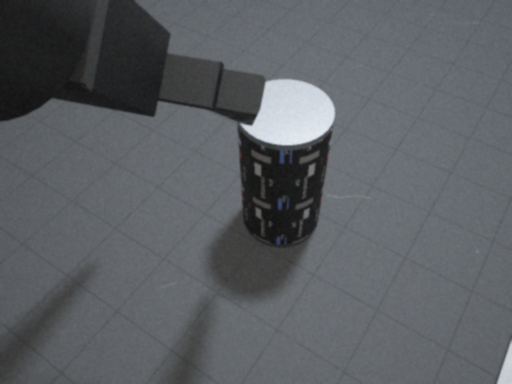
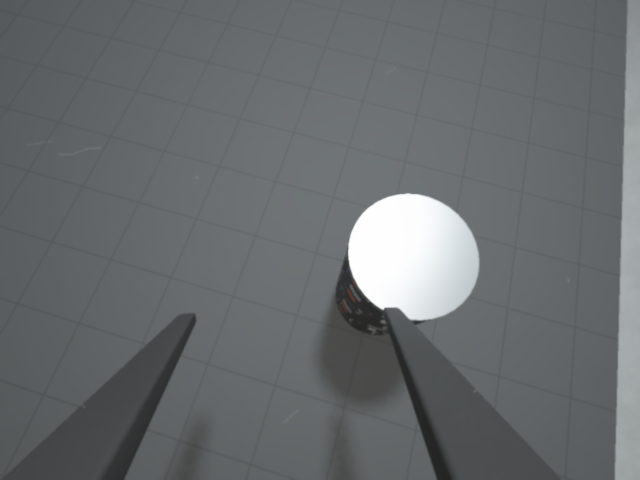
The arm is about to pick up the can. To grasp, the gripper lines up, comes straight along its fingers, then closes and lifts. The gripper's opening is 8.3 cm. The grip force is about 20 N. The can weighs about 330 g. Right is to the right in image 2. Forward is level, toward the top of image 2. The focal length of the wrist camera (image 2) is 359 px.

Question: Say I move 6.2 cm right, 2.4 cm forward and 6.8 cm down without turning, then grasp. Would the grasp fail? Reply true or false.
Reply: false

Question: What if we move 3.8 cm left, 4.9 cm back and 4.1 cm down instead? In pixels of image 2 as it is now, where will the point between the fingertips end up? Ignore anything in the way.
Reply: [217, 420]

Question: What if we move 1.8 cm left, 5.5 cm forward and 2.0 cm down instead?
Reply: [262, 215]

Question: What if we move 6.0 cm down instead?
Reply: [296, 325]

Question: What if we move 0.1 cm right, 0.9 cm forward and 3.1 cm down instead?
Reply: [296, 303]

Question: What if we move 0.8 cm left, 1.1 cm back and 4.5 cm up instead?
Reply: [255, 331]

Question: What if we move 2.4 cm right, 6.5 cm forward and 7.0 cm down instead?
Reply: [334, 229]

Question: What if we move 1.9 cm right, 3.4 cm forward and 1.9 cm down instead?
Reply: [331, 252]

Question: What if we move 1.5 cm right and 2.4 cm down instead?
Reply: [323, 319]
